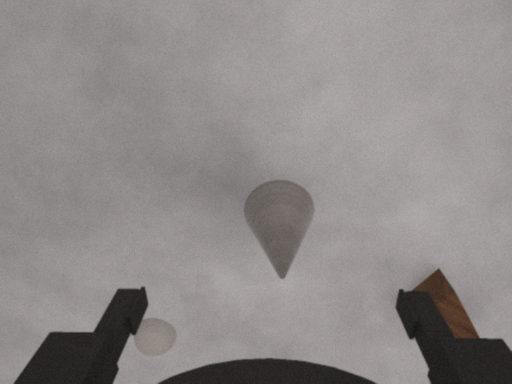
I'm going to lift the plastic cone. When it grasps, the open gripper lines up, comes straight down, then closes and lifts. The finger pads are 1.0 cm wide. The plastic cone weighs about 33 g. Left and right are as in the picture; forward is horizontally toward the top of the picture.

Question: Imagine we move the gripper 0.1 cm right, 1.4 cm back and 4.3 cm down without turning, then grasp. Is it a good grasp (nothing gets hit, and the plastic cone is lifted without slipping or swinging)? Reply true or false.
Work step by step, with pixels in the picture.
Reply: Open fingertips: (178, 257) and (366, 259)
Their height above the table: 4.6 cm
Way in: clear.
The fingers overlap it by 1.6 cm from their tips.
Width at the pads: 1.3 cm
Once gripped, the pads press on it about 20° from head-on.
Weight: about 33 g
Center of mass: (279, 225), 0.2 cm horizontally from the middle of where it's gripped
The pads can hold that.
Answer: true

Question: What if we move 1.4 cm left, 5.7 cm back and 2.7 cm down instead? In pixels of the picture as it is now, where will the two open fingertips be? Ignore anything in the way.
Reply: (151, 338) and (333, 341)

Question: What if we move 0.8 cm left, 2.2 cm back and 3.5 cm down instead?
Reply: (159, 279) and (350, 281)

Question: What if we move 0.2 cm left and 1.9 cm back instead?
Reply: (148, 329) and (383, 333)

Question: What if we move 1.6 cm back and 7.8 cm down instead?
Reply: (190, 226) and (350, 226)

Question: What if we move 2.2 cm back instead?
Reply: (154, 333) and (387, 337)

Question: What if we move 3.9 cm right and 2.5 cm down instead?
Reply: (246, 259) and (465, 261)

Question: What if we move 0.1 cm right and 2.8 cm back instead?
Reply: (159, 344) and (388, 348)

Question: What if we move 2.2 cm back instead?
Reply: (154, 334) and (387, 338)
